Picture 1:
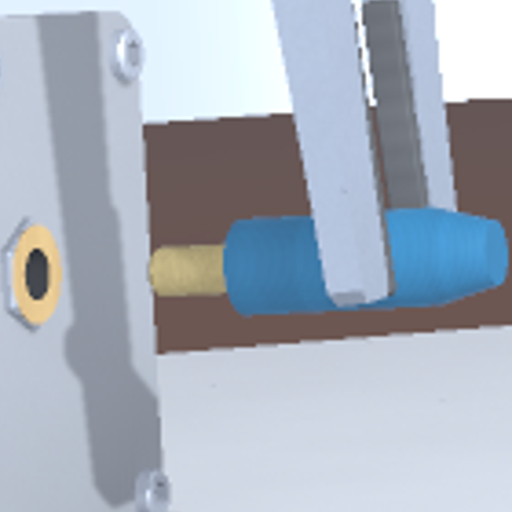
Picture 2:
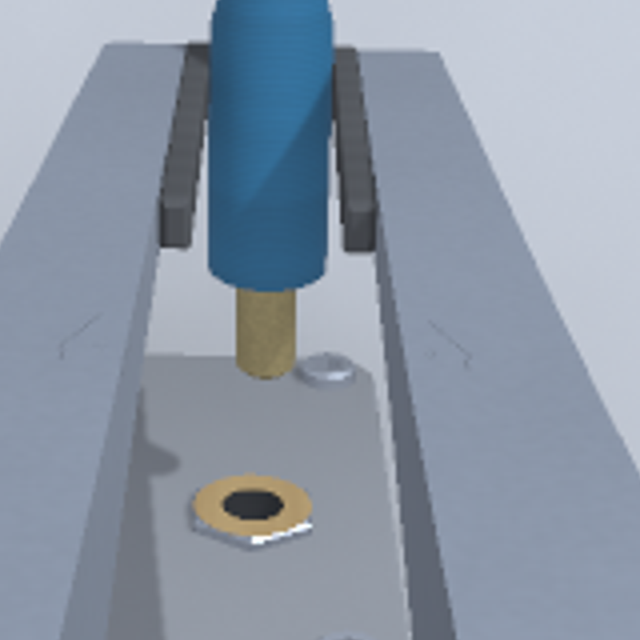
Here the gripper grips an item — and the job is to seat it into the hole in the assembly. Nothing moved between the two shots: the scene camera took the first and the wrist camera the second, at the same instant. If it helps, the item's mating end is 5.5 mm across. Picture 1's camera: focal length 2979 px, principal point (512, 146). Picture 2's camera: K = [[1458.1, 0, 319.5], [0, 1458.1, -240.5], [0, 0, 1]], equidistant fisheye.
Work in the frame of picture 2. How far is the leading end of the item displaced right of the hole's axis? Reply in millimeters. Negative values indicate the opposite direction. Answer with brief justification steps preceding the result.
Tip at (265, 369), hole at (252, 504)
Gap along the axis ≈ 15.5 mm
Pushed straight in, it lands at (262, 505)
Its miss has a component of 9.6 px right
Scale that way ≈ 10.35 px/mm
Offset = 9.6 / 10.35 = 0.9 mm
Answer: 0.9
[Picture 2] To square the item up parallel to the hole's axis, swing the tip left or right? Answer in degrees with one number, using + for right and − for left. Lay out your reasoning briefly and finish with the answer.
Tip at (265, 369)
30 mm back along its center line: (271, 68)
If it were straight, that would be at (272, 65)
The difference has a component of 1.0 px left
At about 11.5 px/mm, that's 1.0 / 11.5 = 0.1 mm
Its rear end leans asin(0.1 / 30) = 0° that way
Answer: 0
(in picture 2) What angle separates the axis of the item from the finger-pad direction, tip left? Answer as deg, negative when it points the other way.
0
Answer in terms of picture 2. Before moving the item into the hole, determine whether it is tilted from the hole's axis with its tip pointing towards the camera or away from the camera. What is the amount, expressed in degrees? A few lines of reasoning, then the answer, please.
Tip at (265, 369)
30 mm back along its center line: (271, 68)
If it were straight, that would be at (272, 65)
The difference has a component of 3.4 px towards the camera
At about 3.09 px/mm, that's 3.4 / 3.09 = 1.1 mm
Its rear end leans asin(1.1 / 30) = 2° that way, so its tip points away from the camera
Answer: away, 2°
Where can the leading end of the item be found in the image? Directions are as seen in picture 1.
(155, 272)
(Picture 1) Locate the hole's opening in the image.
(37, 274)
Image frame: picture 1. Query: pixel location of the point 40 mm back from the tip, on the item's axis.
(488, 253)
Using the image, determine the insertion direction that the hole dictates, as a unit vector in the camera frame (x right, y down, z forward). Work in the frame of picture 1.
[-0.94, 0.03, 0.34]
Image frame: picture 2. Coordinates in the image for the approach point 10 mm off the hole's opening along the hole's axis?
(254, 418)
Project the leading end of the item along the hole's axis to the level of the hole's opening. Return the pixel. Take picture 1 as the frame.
(33, 274)
